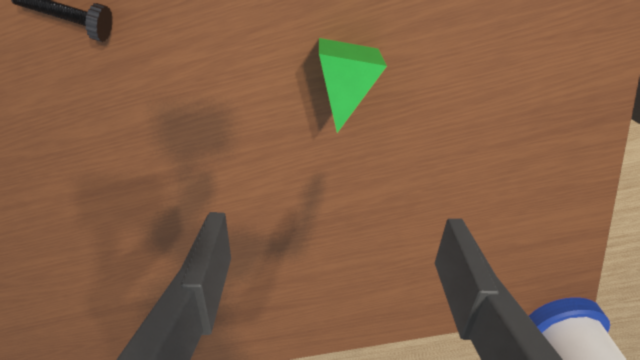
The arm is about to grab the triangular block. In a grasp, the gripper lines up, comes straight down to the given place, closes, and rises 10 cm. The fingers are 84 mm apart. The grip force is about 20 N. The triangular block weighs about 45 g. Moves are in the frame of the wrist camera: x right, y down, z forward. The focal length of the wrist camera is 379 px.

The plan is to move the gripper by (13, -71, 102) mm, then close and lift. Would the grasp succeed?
No

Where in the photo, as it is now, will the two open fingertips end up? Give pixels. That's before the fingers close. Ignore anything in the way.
(286, 106) and (411, 110)

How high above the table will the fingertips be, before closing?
50 mm

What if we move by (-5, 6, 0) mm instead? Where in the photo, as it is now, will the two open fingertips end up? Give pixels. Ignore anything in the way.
(216, 252) and (427, 257)

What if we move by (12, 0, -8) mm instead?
(256, 239) and (479, 245)

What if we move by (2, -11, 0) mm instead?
(233, 209) and (444, 214)

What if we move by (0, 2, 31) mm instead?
(244, 229) and (419, 234)
